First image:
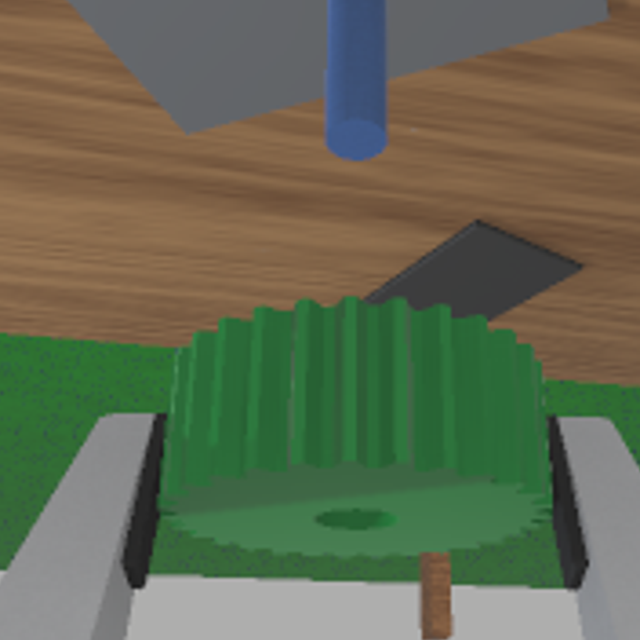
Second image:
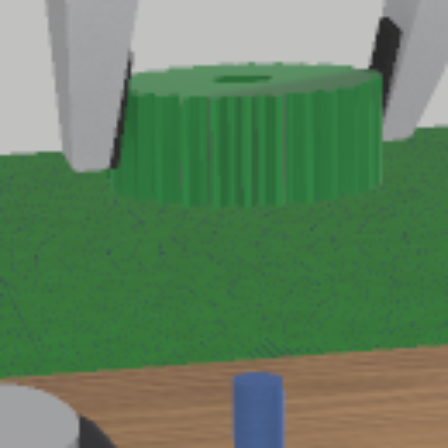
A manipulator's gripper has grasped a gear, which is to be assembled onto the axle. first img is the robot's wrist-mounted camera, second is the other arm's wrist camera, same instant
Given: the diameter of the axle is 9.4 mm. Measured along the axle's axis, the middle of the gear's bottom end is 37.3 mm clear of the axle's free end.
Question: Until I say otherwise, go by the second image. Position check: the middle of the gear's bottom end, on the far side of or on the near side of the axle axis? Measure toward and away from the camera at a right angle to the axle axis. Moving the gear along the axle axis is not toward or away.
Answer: Far side
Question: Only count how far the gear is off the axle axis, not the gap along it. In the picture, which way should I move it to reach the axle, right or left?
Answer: right
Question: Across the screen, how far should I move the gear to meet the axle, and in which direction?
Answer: 2 mm to the right
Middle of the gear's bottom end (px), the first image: [357, 383]
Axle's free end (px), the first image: [356, 140]
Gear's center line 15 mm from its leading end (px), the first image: [357, 489]
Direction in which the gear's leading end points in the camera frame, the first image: [0.00, -0.93, 0.38]
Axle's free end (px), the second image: [257, 379]
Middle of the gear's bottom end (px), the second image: [243, 181]
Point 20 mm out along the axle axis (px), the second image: [256, 276]
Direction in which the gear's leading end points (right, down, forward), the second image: [0.05, 0.97, 0.23]
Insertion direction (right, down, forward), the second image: [0.05, 0.97, 0.23]
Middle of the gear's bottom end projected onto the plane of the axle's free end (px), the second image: [245, 373]
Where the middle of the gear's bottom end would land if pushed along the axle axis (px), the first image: [359, 159]
